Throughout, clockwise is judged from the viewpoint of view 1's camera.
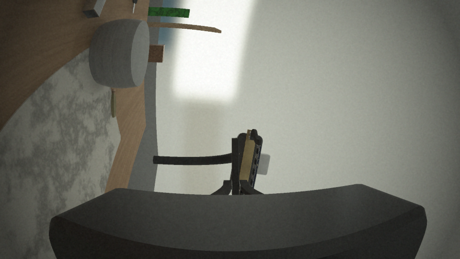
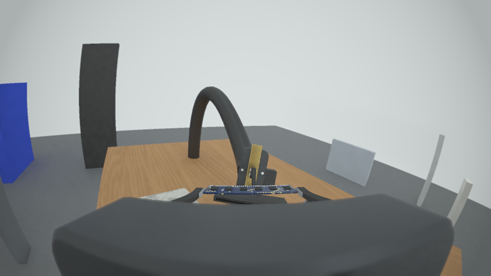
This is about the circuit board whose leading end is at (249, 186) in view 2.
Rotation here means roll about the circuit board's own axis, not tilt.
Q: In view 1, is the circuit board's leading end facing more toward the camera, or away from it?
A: toward
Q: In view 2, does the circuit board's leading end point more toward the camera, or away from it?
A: away
